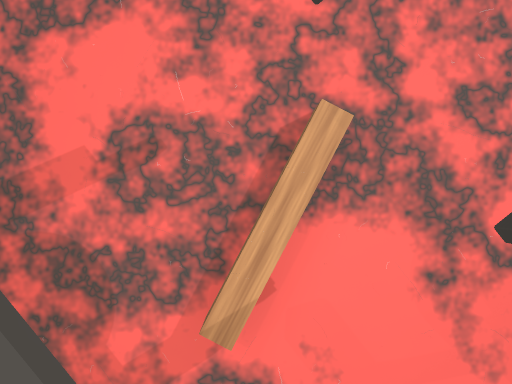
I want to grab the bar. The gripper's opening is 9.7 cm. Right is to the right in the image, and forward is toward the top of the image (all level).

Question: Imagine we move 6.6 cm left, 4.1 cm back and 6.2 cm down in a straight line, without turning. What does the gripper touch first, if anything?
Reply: Nothing
